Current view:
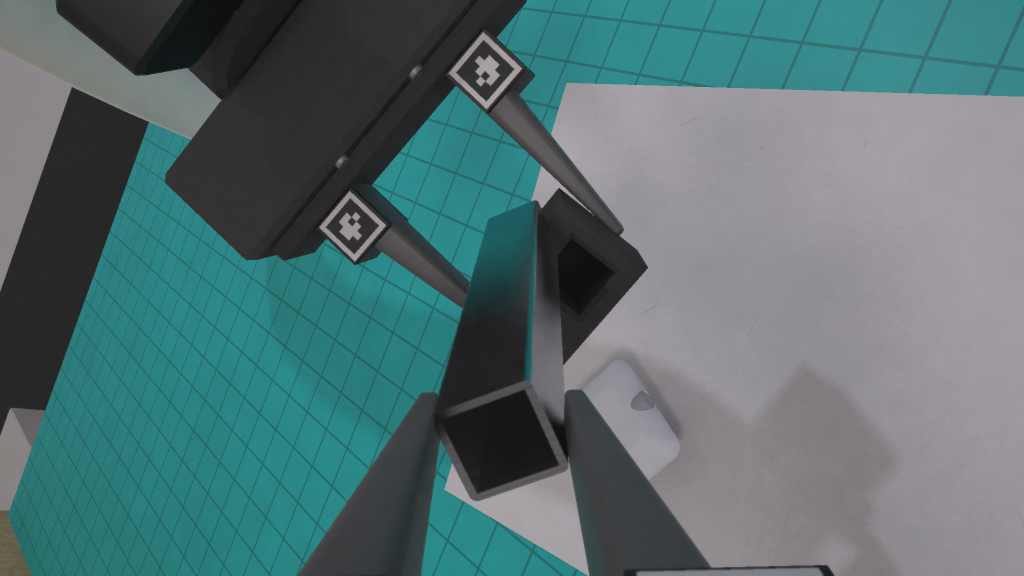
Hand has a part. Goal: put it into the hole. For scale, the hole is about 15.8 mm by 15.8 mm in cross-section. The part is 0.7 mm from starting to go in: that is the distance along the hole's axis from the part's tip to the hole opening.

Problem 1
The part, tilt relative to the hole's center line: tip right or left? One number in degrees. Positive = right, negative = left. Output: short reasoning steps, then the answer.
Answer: Tip at (522, 234)
50 mm back along its center line: (515, 295)
If it were straight, that would be at (524, 286)
The difference has a component of 8.3 px left
At about 4.74 px/mm, that's 8.3 / 4.74 = 1.8 mm
Its back end leans asin(1.8 / 50) = 2° that way, so its tip points right
=> 2

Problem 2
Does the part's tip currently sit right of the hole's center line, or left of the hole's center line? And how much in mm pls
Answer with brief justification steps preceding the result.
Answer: Tip at (522, 234), hole at (575, 278)
Gap along the axis ≈ 0.7 mm
Pushed straight in, it lands at (522, 233)
Its miss has a component of 54.2 px left
Scale that way ≈ 3.63 px/mm
Offset = 54.2 / 3.63 = 14.9 mm
=> left, 14.9 mm

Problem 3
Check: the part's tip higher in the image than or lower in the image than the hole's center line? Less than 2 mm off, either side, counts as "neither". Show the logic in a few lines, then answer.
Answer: Tip at (522, 234), hole at (575, 278)
Gap along the axis ≈ 0.7 mm
Pushed straight in, it lands at (522, 233)
Its miss has a component of 45.1 px up in the image
Scale that way ≈ 3.52 px/mm
Offset = 45.1 / 3.52 = 12.8 mm
=> higher

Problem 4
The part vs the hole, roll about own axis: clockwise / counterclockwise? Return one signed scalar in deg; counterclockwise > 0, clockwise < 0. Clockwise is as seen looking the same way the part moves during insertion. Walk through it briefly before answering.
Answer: Across its tip, its midline runs from (497, 244) to (547, 224)
Matched to the hole, that would run from (505, 254) to (539, 213)
So it's rolled about 29° clockwise
=> -29

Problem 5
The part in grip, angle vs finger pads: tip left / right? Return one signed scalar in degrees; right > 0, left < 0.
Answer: 3

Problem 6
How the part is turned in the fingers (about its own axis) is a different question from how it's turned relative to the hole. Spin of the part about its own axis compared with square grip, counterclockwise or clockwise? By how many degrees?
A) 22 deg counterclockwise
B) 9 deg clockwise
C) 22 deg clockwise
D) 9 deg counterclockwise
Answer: A

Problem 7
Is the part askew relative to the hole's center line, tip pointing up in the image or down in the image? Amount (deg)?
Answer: up, 2 deg

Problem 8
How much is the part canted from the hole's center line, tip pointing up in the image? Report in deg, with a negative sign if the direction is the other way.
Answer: 2

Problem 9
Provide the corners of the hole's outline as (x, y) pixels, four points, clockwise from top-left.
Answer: (572, 239), (616, 274), (579, 316), (535, 283)

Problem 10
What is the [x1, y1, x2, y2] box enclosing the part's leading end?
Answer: [486, 198, 558, 268]

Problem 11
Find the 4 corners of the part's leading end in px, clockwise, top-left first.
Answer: (486, 219), (537, 198), (558, 248), (507, 268)

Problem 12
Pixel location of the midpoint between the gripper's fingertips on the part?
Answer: (502, 414)

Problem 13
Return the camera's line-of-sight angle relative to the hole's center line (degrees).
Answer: 17 deg
